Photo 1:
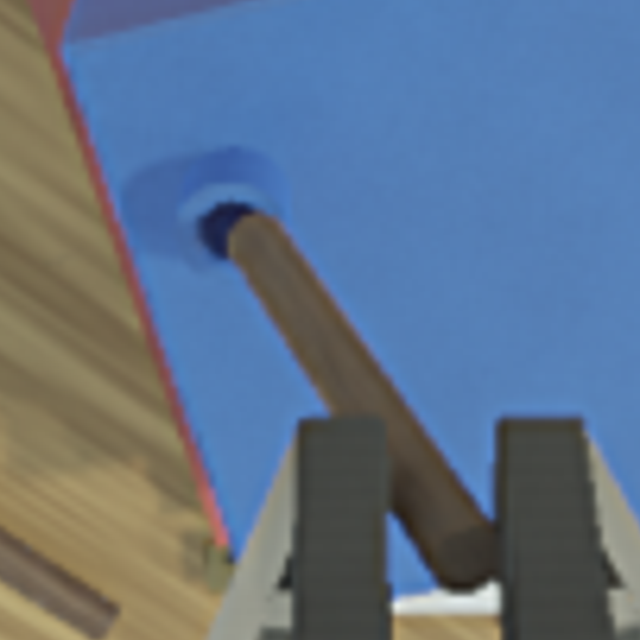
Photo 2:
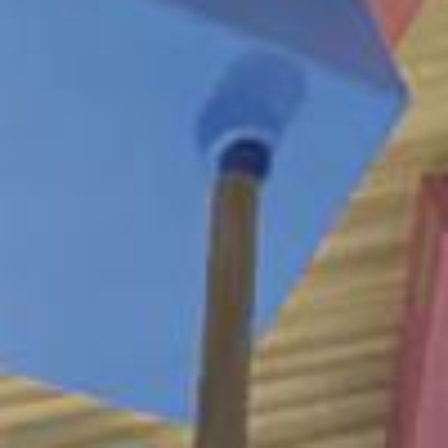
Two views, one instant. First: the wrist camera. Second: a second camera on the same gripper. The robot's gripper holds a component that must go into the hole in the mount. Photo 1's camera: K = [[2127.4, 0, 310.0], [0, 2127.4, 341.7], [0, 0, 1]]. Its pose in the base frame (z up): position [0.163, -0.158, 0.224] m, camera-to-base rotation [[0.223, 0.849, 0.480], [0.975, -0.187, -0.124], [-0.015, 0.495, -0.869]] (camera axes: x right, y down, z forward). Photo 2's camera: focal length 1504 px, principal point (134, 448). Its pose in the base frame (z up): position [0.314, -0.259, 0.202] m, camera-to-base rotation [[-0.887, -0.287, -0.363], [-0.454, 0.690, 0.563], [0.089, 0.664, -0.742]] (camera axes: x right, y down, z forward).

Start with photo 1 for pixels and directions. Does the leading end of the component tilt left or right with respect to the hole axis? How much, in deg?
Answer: Left, 17°
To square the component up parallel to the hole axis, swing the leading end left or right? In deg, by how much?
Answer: Right, 17°
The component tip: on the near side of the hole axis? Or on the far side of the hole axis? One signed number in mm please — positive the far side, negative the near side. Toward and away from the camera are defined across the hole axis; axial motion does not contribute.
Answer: -0.5
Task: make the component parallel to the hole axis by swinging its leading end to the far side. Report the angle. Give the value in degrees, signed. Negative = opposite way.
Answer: -4
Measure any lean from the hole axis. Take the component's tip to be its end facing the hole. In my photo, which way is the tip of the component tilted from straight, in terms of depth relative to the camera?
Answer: Away from the camera
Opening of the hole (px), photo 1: (232, 234)
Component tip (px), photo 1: (257, 241)
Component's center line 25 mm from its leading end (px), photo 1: (339, 365)
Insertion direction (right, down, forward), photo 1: [0.02, -0.50, 0.87]
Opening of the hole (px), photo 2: (245, 165)
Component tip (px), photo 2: (236, 190)
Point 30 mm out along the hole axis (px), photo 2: (287, 317)
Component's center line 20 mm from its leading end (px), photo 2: (228, 322)
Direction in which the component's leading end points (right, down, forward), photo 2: [0.08, -0.83, 0.55]
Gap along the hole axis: 2.0 mm
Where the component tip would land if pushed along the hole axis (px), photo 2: (234, 180)
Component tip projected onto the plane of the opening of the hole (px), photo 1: (258, 231)
